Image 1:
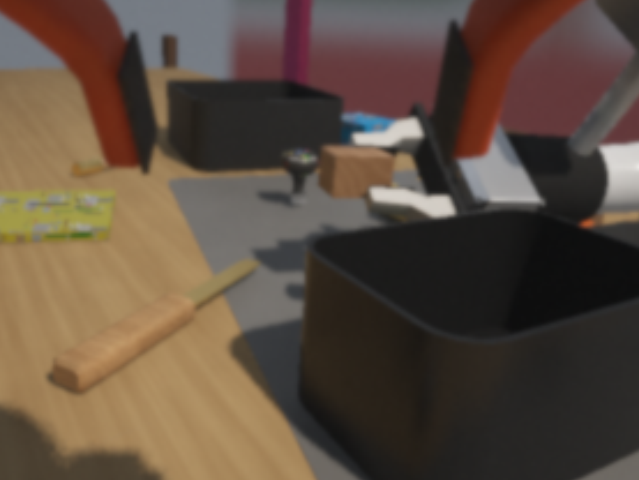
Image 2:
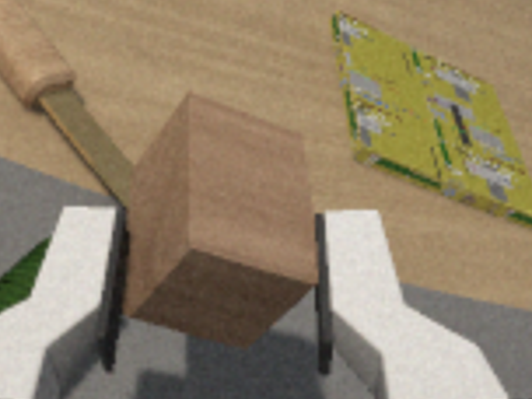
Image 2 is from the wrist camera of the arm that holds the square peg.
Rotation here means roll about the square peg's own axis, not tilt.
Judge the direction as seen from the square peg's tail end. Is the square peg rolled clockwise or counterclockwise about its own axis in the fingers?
Clockwise
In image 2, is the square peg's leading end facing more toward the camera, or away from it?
Away
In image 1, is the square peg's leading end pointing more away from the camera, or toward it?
Toward
